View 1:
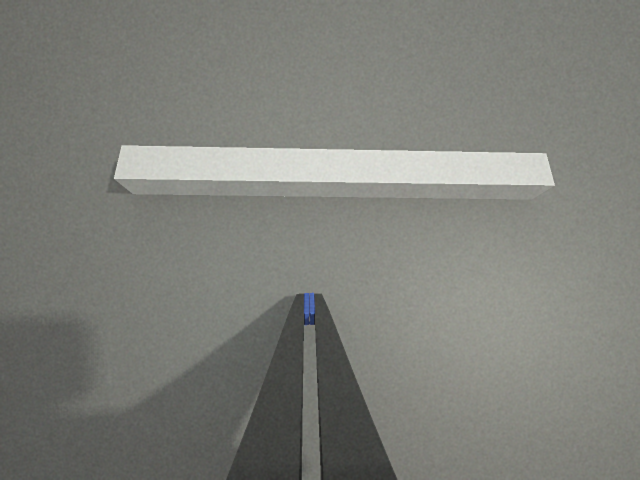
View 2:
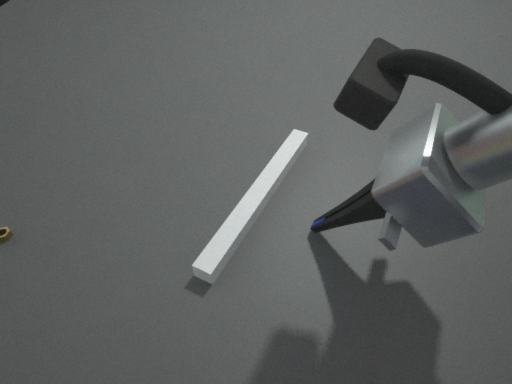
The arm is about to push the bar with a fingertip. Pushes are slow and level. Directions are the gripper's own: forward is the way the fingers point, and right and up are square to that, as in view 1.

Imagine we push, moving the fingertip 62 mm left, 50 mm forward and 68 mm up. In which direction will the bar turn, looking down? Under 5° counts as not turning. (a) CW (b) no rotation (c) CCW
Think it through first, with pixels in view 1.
The push goes from [309, 298] to [195, 147].
In view 1, it goes mostly up.
The center of mass is at [337, 173].
The push's line passes left of the center of mass.
Pushing up, left of the center of mass, turns it clockwise.
Answer: a

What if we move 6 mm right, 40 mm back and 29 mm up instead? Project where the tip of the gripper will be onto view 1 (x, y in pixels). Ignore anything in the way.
[328, 281]

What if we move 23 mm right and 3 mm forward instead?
[355, 294]

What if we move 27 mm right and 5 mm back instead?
[367, 302]
